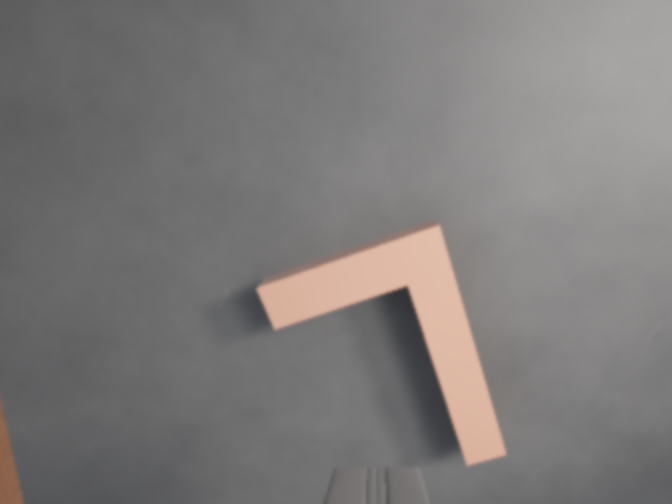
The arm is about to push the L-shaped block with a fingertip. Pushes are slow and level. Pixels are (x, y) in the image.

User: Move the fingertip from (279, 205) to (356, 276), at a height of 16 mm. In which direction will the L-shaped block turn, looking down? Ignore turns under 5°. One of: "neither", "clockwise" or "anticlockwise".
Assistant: neither
